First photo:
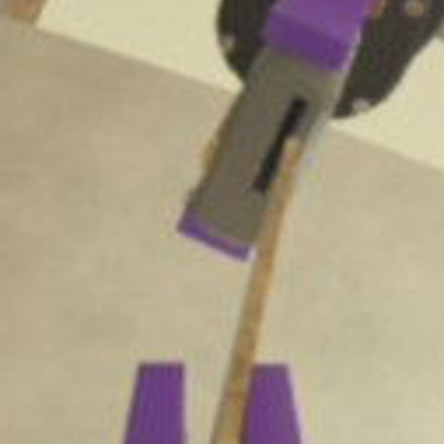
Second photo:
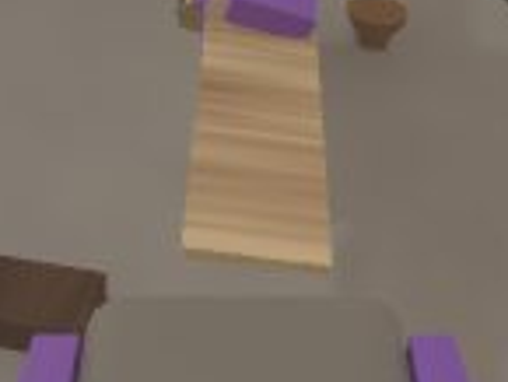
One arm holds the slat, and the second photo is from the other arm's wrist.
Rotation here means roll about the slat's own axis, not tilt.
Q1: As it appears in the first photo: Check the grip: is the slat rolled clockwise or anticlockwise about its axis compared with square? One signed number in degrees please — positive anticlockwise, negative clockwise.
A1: -12
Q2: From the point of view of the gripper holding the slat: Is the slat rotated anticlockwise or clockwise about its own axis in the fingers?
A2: clockwise
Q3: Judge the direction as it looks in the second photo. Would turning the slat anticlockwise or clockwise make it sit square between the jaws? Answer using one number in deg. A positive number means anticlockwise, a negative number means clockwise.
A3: -12
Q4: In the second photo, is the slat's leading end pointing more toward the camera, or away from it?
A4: toward
